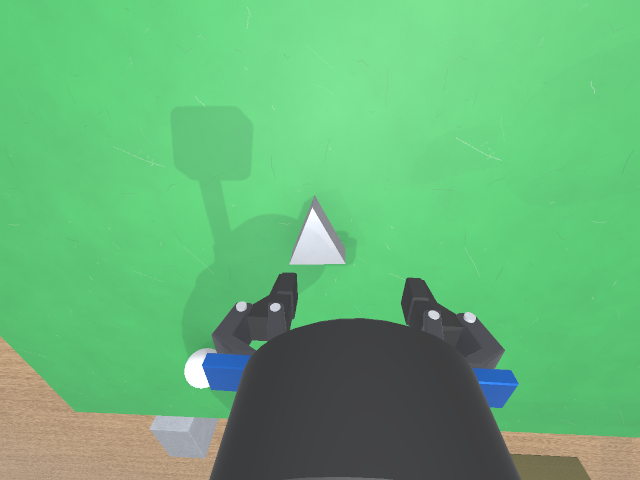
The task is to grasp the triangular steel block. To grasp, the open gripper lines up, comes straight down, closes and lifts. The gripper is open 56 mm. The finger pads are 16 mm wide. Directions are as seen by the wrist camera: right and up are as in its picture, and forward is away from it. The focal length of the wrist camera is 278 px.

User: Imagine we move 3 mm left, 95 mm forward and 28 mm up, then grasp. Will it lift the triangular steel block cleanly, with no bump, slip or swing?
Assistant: No
